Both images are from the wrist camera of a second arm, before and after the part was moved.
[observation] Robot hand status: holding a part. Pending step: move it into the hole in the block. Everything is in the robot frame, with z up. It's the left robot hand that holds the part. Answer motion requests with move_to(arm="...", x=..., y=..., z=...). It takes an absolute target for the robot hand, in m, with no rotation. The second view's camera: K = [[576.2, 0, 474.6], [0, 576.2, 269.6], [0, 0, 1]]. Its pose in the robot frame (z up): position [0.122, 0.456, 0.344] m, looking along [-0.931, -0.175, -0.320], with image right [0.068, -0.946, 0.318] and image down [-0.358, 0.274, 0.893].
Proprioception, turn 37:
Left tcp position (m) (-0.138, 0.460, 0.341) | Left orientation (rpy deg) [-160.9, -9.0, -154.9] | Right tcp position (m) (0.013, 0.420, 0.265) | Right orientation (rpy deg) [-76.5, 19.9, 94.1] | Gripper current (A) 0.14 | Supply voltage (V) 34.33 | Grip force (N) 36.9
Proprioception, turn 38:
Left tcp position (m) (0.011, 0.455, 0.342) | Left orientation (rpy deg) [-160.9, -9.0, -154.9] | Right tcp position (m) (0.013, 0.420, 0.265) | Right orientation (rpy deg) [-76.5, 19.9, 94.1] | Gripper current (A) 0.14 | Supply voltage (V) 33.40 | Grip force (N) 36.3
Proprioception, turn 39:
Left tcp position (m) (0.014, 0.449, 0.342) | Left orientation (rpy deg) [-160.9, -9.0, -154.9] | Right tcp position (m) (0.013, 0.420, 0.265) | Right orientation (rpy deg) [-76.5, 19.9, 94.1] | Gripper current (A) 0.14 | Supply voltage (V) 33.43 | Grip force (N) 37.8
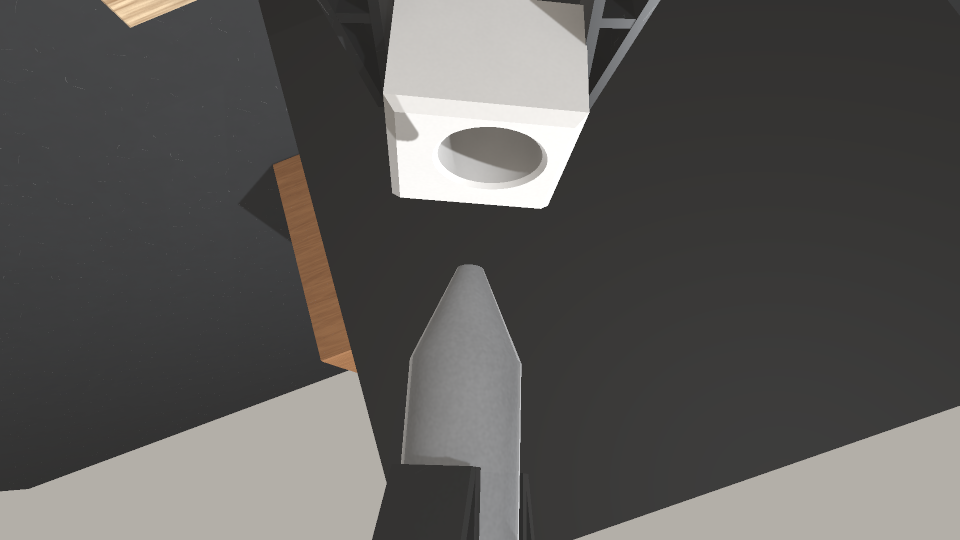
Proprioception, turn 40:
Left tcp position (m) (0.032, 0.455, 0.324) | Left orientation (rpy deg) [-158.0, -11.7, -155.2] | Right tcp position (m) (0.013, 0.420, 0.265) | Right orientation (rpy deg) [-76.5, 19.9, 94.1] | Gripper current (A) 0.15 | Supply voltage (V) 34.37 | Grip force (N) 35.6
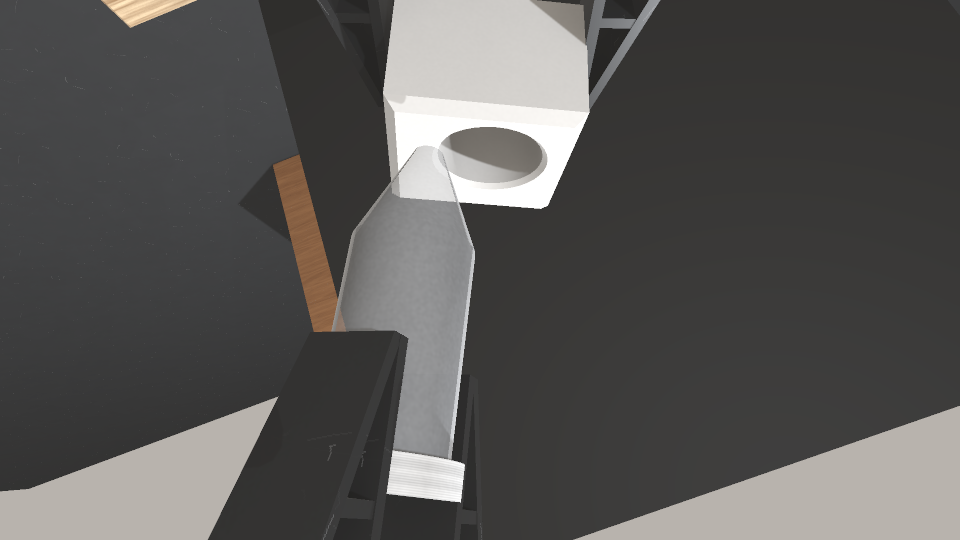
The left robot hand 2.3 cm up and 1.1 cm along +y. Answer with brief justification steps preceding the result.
Now at (0.032, 0.455, 0.324)
Move by (0.000, 0.011, 0.023)
x: 0.032 + 0.000 = 0.032
y: 0.455 + 0.011 = 0.466
z: 0.324 + 0.023 = 0.347
So: move_to(arm="left", x=0.032, y=0.466, z=0.347)

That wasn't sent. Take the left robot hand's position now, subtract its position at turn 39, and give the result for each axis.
(0.018, 0.006, -0.018)
